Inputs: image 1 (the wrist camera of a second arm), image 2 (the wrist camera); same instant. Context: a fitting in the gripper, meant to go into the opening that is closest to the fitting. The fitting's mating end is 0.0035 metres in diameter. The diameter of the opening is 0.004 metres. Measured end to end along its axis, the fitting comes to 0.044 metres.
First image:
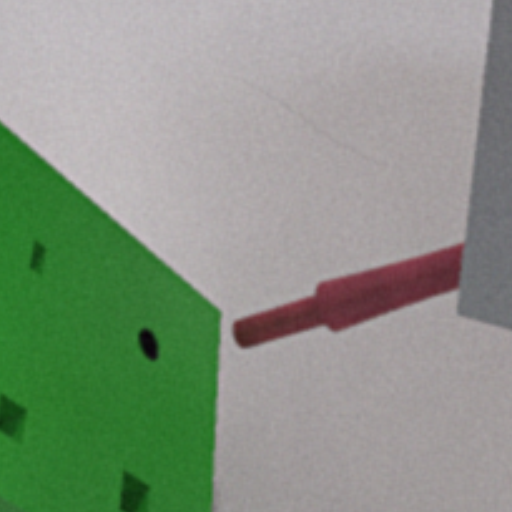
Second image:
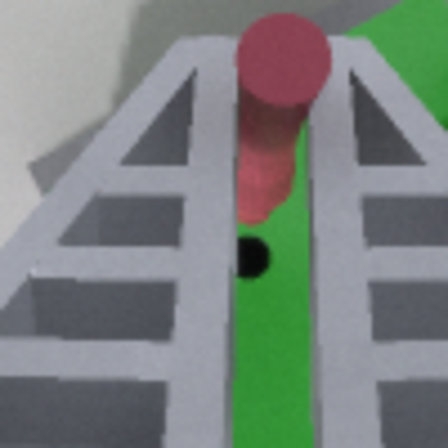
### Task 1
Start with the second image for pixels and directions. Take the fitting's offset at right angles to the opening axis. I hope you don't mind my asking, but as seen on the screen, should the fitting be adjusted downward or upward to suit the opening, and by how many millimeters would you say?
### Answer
Downward, 2 mm
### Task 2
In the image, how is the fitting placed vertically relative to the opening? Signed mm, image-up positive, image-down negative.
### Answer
+2 mm
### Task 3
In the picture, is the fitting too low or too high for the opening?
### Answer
It's too high in the picture.
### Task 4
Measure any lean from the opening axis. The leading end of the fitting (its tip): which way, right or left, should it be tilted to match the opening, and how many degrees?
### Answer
Right, 3°
